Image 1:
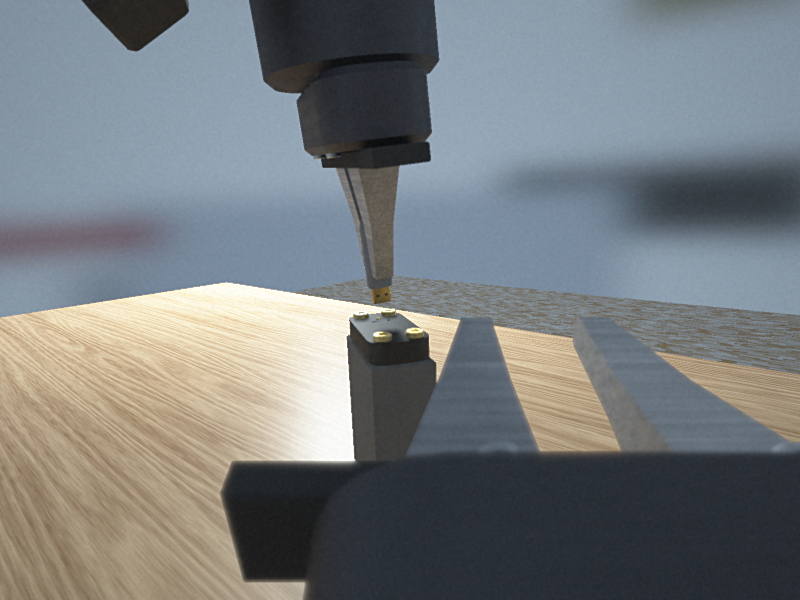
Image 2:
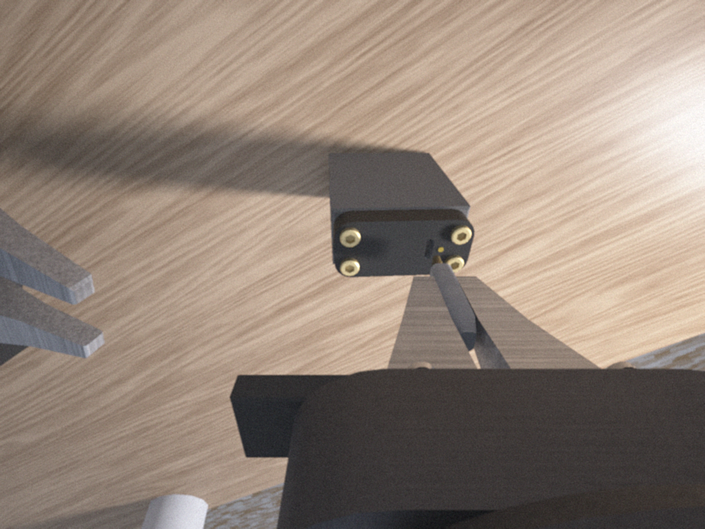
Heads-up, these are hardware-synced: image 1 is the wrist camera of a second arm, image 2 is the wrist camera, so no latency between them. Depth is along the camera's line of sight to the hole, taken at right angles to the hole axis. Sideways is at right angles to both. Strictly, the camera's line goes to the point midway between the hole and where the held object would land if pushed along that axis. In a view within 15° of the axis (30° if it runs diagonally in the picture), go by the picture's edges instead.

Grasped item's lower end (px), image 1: (382, 302)
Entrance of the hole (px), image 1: (380, 320)
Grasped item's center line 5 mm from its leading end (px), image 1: (380, 290)
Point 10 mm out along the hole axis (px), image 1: (379, 297)
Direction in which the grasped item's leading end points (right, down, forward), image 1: [0.12, 0.95, 0.29]
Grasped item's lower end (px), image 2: (435, 265)
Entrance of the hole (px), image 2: (429, 249)
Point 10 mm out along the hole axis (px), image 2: (436, 265)
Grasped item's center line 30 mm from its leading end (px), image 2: (458, 321)
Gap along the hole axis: 8.1 mm
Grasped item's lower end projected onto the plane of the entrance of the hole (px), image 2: (429, 252)
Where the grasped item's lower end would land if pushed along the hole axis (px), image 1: (383, 320)
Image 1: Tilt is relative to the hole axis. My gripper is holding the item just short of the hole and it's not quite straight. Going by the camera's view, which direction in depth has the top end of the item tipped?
Toward the camera
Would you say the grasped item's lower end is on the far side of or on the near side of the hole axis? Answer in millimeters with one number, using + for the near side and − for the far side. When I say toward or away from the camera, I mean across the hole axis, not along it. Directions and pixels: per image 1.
-0.4
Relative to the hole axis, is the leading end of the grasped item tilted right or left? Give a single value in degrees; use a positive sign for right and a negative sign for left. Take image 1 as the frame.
5
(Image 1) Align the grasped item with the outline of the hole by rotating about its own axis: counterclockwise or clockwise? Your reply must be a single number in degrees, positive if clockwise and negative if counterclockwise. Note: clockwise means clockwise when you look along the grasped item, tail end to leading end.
1
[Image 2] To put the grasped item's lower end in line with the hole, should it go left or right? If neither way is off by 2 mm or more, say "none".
none
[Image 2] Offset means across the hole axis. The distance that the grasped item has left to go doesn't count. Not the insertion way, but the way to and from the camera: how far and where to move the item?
1.1 mm closer to the camera
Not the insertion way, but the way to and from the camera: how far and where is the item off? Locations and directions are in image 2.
1.1 mm too far from the camera
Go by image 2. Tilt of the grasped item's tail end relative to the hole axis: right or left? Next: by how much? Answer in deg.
Left, 1°
